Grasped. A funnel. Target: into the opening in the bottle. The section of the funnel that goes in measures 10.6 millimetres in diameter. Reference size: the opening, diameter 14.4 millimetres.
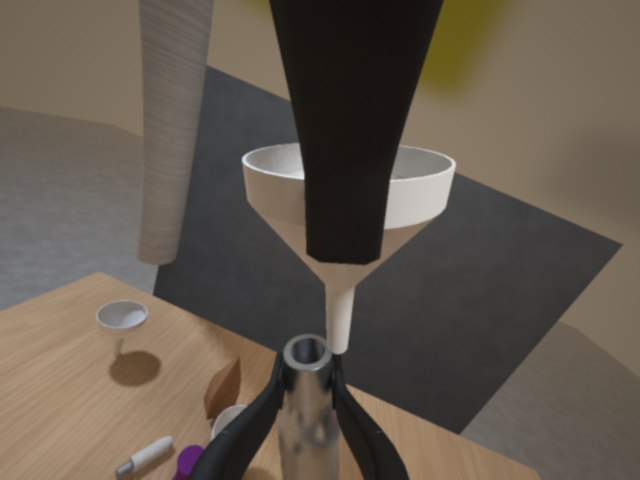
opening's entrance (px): (307, 350)
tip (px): (337, 345)
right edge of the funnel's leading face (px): (347, 345)
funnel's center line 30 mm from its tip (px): (339, 288)
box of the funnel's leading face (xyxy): [327, 337, 347, 353]
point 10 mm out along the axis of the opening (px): (307, 331)
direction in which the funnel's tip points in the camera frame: [-0.01, 0.88, 0.48]
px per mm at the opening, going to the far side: 1.8
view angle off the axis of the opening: 45°

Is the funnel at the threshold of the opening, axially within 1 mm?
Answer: yes
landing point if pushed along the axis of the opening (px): (337, 346)
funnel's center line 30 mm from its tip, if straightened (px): (338, 283)

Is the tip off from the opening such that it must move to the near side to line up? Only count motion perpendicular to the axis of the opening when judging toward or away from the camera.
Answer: yes

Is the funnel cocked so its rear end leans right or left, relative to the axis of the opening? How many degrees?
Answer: 0°

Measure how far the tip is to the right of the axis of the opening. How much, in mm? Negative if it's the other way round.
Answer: 12

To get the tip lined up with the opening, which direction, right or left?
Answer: left

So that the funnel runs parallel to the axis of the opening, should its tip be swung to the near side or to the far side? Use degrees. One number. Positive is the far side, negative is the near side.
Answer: -6

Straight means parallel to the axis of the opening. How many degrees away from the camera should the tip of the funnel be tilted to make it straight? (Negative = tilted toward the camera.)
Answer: -6°
